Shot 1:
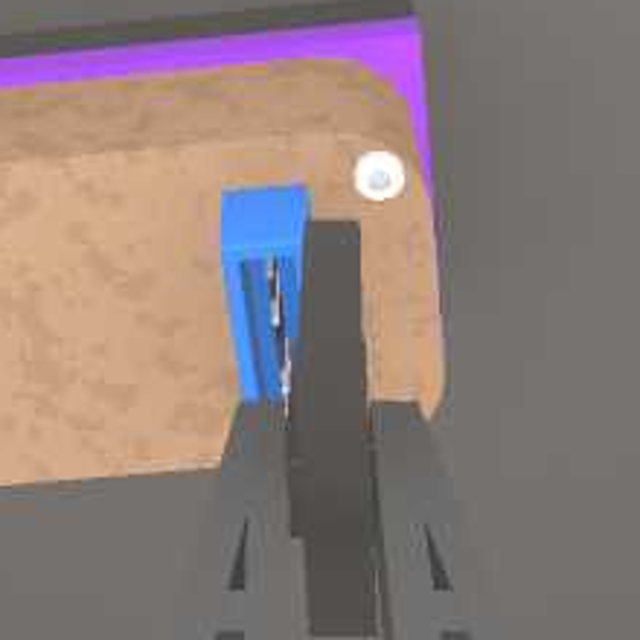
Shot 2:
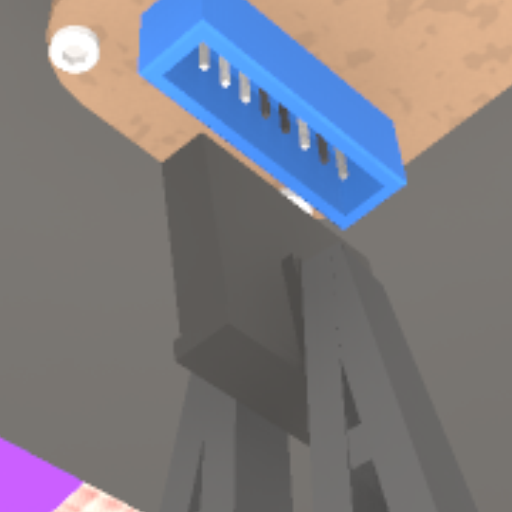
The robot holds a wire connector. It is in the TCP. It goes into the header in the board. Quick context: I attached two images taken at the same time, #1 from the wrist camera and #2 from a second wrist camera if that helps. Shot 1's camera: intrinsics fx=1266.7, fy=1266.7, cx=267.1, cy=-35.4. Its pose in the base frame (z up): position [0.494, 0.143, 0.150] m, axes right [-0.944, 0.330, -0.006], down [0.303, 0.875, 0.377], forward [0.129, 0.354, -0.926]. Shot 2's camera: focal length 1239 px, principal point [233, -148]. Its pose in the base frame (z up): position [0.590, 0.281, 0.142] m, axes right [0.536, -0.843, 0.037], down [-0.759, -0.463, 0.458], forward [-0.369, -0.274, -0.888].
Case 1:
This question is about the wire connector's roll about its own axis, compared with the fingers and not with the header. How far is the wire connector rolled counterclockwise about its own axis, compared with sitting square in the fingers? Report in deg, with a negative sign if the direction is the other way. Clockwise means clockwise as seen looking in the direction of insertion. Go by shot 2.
+3
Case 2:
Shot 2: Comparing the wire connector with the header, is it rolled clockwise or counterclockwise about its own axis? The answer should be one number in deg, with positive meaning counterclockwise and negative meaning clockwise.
-3
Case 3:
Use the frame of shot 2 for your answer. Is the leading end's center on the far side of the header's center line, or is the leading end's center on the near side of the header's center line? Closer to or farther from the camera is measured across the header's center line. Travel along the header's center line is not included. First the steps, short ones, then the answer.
Shot 2: leading end at [268, 210], header at [277, 132]
Shot 1: leading end at [337, 336], header at [280, 365]
Let g be the gap along the axis, d the offset away from shot 2's camera, and s the offset to the right in shot 2
s ≈ -1.6 mm
In shot 2 it looks 7.8 mm out along the axis: 0.65 g + 0.76 d + 0.01 s = 7.8
In shot 1 it looks -2.8 mm out along the axis: 0.64 g - 0.64 d - 0.43 s = -2.8
Solving: g = 2.6 mm, d = 8.1 mm
=> far side
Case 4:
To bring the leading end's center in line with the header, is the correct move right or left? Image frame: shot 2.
right
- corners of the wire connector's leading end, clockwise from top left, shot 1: [304, 218], [359, 217], [368, 446], [316, 447]
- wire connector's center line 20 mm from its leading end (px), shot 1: [336, 468]
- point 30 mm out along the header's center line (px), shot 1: [281, 604]
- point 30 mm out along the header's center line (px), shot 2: [302, 374]
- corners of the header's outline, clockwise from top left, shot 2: [162, 75], [202, 41], [385, 186], [345, 216]
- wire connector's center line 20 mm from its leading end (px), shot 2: [302, 373]
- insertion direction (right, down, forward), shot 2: [-0.04, -0.46, 0.89]
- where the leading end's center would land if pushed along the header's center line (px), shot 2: [267, 193]
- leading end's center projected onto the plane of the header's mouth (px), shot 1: [336, 320]
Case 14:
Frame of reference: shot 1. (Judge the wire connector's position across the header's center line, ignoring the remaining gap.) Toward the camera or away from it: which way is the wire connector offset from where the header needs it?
Toward
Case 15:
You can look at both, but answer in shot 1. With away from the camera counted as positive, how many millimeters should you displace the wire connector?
5.6 mm
